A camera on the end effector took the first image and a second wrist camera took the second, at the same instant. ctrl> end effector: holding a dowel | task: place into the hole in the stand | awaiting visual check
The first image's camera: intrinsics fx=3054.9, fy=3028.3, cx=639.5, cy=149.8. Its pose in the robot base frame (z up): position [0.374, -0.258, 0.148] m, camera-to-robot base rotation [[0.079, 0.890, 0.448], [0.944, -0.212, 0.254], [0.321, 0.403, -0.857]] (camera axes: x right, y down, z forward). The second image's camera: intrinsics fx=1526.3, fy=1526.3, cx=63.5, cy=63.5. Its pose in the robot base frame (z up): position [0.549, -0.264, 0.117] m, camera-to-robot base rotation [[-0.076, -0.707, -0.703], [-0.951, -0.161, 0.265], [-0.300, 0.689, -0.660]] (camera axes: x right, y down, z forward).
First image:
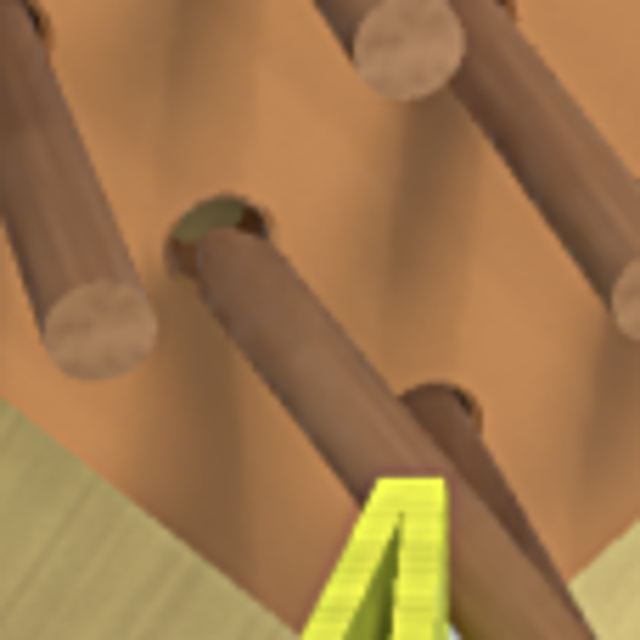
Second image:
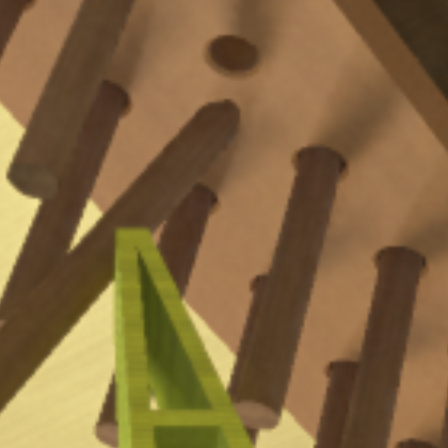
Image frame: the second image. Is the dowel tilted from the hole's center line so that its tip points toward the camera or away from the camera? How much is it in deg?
10° away
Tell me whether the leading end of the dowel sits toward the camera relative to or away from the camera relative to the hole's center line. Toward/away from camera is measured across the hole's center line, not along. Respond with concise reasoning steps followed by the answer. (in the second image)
The second image: tip at [229, 109], hole at [232, 57]
The first image: tip at [217, 244], hole at [221, 246]
Let g be the gap along the axis, d the offset away from the second image's camera, and s the offset to the right in the second image
s ≈ 1.3 mm
In the second image it looks 4.8 mm out along the axis: 0.72 g + 0.69 d = 4.8
In the first image it looks -0.1 mm out along the axis: 0.48 g - 0.79 d - 0.39 s = -0.1
Solving: g = 4.5 mm, d = 2.2 mm
So: Away
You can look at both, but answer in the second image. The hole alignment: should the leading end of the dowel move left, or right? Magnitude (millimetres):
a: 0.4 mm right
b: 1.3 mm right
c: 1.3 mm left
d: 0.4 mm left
c
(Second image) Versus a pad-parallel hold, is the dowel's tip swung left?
No
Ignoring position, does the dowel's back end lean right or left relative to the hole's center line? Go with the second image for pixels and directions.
Left
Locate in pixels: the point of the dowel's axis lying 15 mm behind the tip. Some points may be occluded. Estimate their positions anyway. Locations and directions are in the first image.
[363, 432]
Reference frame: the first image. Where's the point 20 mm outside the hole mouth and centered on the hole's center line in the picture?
[315, 441]
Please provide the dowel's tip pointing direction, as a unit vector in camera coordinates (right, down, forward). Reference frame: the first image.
[-0.52, -0.54, 0.66]
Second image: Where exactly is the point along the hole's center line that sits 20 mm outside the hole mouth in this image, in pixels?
[180, 213]
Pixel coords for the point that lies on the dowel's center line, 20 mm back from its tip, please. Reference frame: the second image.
[130, 221]
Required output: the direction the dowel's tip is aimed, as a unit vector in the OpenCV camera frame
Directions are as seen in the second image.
[0.51, -0.46, 0.73]
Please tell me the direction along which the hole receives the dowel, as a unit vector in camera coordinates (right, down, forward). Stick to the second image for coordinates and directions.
[0.30, -0.69, 0.66]
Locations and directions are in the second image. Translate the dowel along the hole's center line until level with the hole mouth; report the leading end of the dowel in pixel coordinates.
[240, 76]
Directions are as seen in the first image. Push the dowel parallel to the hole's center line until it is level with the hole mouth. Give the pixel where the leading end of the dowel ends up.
[198, 205]
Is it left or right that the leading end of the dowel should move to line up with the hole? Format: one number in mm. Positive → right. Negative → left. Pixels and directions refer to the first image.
+0.2
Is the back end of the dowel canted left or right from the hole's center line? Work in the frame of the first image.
Right
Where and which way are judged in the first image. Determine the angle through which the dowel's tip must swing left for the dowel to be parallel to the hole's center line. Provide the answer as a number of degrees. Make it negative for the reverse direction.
-9
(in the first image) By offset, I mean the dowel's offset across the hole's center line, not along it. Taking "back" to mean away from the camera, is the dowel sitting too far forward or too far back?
too far forward
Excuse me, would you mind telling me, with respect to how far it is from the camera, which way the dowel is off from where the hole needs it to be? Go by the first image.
Too near the camera
